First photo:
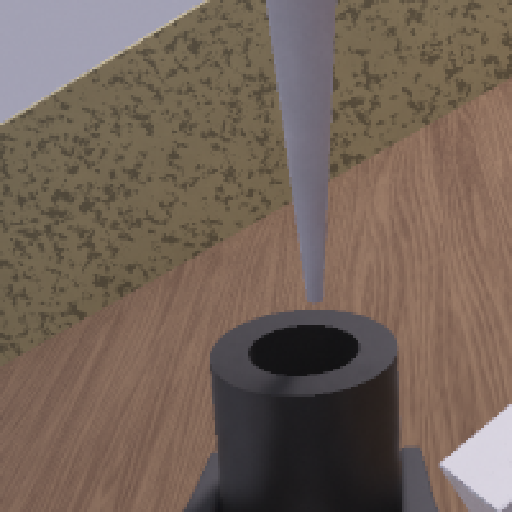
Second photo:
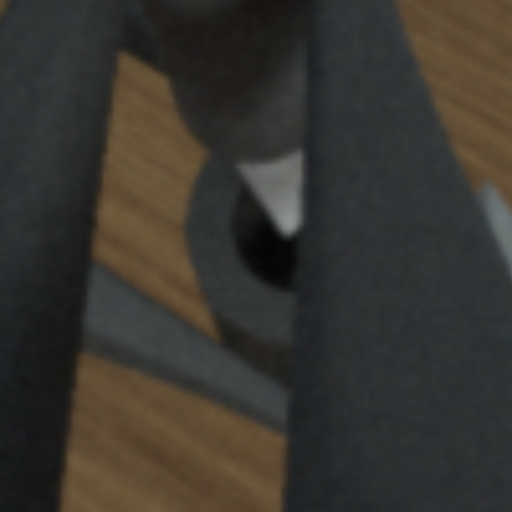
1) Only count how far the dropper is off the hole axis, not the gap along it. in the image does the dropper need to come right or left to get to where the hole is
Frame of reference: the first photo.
left
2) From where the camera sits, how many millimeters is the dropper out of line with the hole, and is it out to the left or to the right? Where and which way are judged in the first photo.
1.5 mm, to the right
